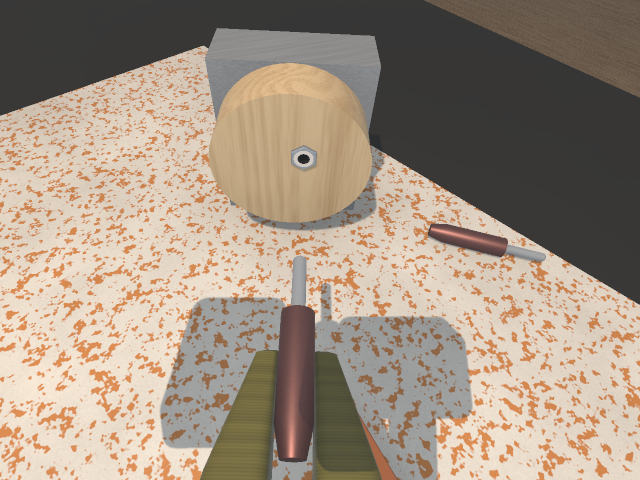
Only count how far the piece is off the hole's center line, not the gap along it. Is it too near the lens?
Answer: No

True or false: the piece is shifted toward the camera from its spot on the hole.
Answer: False
